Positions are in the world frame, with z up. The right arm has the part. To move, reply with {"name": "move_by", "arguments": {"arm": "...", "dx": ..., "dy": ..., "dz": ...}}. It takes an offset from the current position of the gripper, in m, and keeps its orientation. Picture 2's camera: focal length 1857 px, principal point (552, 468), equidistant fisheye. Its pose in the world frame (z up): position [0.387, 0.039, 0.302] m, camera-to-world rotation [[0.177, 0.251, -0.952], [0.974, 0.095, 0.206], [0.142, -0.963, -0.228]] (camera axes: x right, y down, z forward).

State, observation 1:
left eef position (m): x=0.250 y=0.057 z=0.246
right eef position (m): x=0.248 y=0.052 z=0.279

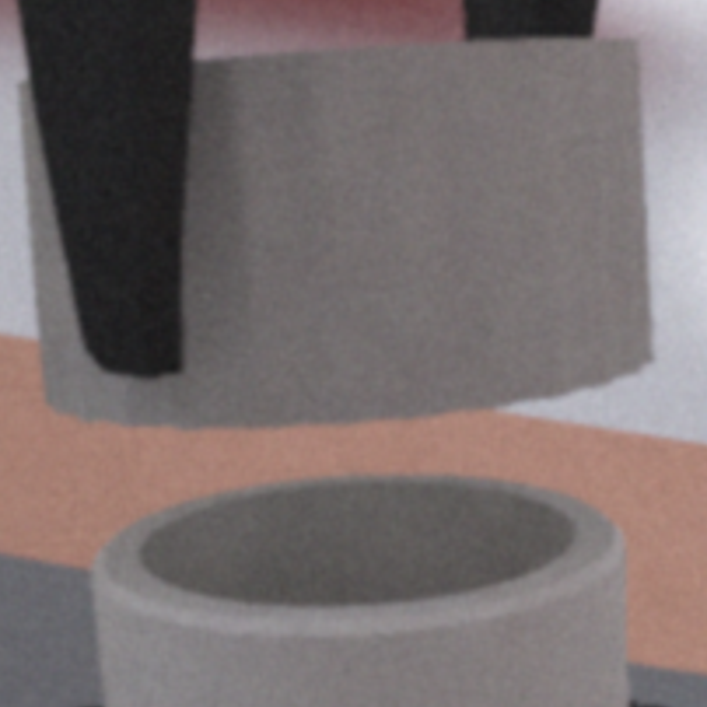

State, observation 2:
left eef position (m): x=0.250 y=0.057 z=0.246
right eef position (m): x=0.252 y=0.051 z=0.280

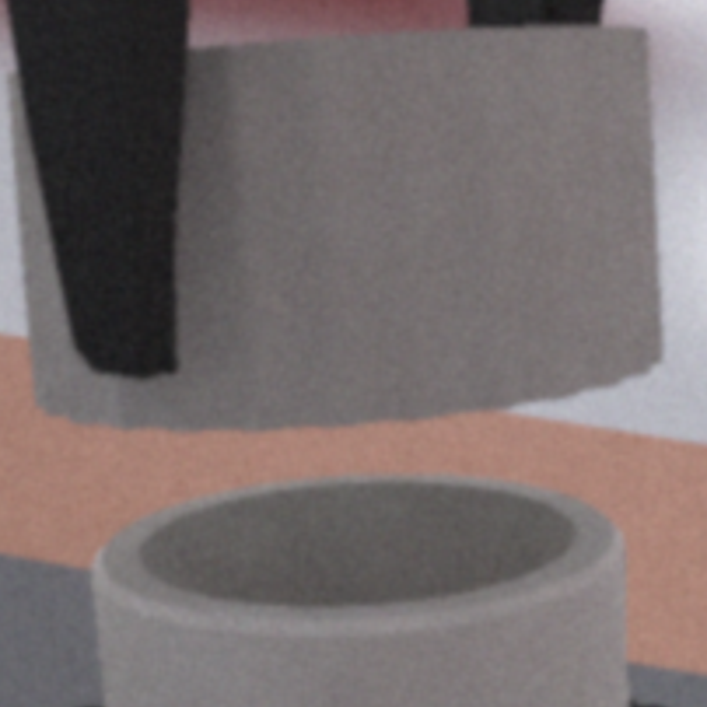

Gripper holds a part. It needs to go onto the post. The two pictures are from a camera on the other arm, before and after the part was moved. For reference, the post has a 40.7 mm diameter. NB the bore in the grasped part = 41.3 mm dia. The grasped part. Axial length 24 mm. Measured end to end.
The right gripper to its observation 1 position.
{"name": "move_by", "arguments": {"arm": "right", "dx": -0.004, "dy": 0.001, "dz": -0.001}}
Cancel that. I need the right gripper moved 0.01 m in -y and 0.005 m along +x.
{"name": "move_by", "arguments": {"arm": "right", "dx": 0.005, "dy": -0.010, "dz": 0.000}}
